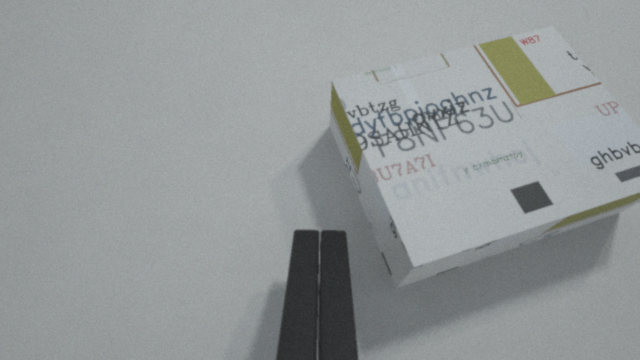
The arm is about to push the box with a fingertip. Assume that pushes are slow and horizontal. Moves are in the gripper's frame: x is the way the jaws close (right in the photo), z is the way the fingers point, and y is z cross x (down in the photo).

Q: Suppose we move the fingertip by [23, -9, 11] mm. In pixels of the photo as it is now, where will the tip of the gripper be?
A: [405, 197]

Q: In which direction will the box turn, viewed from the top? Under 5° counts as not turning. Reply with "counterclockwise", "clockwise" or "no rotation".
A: no rotation

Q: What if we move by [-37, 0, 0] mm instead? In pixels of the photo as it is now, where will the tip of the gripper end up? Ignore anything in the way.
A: [176, 243]

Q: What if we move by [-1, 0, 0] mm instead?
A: [317, 247]
